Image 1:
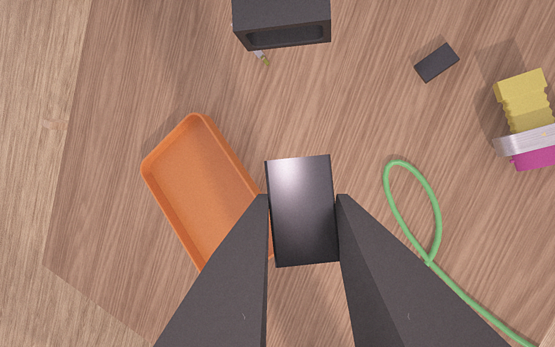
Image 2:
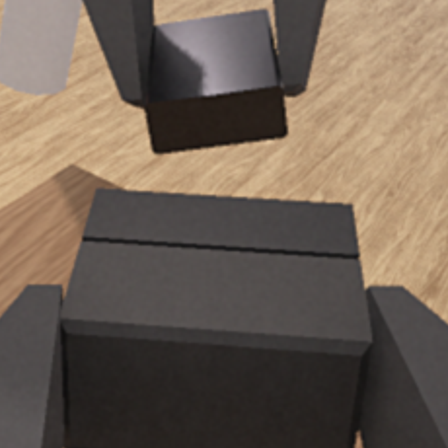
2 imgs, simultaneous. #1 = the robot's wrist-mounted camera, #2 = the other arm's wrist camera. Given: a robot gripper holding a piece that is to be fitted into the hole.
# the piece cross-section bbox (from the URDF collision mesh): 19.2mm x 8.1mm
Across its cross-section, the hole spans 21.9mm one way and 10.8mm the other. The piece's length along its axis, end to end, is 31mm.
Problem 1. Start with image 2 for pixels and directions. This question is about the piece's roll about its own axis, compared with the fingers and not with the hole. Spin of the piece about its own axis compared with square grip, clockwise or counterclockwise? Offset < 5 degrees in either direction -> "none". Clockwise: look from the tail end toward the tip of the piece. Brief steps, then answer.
Across its tip, its midline runs from [147, 130] to [286, 111]
Square in the fingers, that would run from [147, 130] to [286, 111]
So it's rolled about 0°
Answer: none
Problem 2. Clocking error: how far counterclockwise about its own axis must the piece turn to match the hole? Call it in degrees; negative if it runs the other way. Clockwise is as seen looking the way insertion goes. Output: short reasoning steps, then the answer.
Across its tip, its midline runs from [147, 130] to [286, 111]
Matched to the hole, that would run from [146, 119] to [286, 123]
So it's rolled about 10° clockwise
Answer: 10
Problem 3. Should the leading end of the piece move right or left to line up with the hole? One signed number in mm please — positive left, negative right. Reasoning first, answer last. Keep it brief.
Tip at [216, 121], hole at [219, 258]
Gap along the axis ≈ 35.4 mm
Pushed straight in, it lands at [202, 261]
Its miss has a component of 16.1 px left
Scale that way ≈ 9.25 px/mm
Offset = 16.1 / 9.25 = 1.7 mm
Answer: -1.7
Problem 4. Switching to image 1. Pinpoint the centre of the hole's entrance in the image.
[284, 37]
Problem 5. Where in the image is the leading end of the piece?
[296, 157]
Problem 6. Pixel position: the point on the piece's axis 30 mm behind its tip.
[306, 256]
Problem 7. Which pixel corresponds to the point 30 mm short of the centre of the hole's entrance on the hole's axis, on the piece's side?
[289, 139]
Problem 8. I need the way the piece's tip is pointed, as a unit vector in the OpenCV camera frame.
[-0.10, -0.99, -0.03]
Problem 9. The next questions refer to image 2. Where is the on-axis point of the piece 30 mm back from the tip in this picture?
[213, 42]
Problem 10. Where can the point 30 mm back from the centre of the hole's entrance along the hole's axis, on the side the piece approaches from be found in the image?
[228, 135]
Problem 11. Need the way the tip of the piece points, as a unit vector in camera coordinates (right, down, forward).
[-0.06, 0.51, -0.86]
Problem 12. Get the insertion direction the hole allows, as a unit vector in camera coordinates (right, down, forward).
[-0.12, 0.51, -0.85]
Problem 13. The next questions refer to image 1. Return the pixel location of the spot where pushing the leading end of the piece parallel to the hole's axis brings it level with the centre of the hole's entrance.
[291, 37]
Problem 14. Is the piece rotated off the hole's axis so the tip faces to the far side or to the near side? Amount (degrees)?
0 degrees
